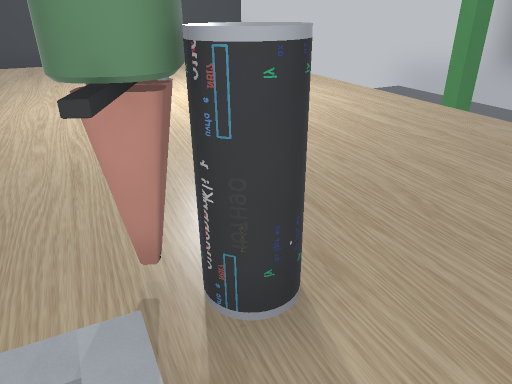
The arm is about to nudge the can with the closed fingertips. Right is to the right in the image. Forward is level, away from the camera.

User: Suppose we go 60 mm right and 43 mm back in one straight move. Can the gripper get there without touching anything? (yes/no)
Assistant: no
